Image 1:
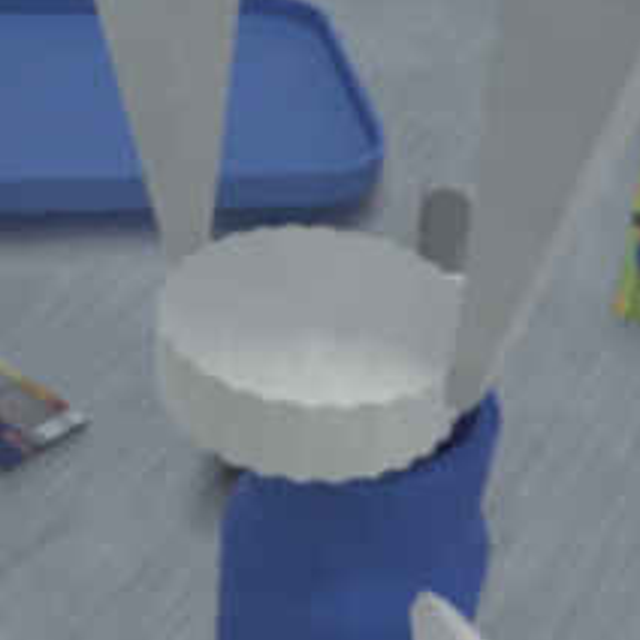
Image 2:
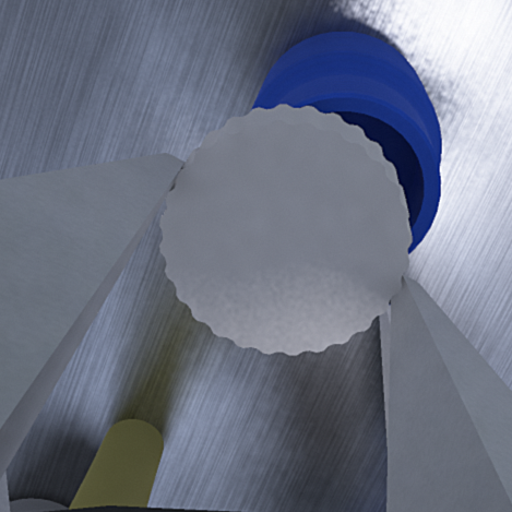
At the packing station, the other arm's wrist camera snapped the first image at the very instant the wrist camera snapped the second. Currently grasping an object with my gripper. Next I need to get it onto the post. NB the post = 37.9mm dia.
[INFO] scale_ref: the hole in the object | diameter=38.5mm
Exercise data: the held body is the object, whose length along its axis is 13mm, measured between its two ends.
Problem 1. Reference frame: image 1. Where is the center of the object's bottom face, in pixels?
x=309, y=379
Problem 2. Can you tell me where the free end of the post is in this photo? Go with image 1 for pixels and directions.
x=376, y=396
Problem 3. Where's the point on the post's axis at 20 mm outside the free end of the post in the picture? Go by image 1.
x=394, y=284
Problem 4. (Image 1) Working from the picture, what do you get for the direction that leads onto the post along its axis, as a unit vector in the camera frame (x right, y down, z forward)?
[-0.06, 0.75, 0.66]
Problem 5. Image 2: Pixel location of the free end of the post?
x=344, y=190
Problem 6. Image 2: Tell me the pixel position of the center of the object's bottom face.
x=290, y=218
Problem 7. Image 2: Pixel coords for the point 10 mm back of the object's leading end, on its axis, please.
x=287, y=238
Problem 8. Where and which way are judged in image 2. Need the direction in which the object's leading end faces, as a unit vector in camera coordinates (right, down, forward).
[-0.02, -0.33, 0.94]
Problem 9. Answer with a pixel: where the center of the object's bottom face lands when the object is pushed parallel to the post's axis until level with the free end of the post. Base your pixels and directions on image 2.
x=291, y=210
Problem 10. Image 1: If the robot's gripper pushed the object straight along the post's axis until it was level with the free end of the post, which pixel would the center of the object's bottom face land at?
x=306, y=405
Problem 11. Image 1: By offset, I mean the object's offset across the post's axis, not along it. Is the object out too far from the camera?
No
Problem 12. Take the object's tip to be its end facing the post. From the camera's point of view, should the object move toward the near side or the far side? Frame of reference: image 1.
Toward the far side.
